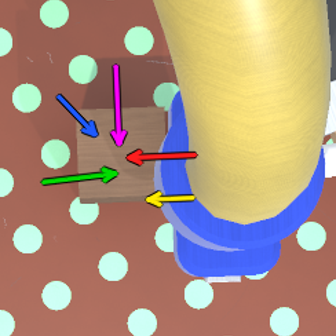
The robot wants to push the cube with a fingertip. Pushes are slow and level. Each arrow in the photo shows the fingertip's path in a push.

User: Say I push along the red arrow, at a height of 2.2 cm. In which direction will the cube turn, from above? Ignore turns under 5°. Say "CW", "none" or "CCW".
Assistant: none
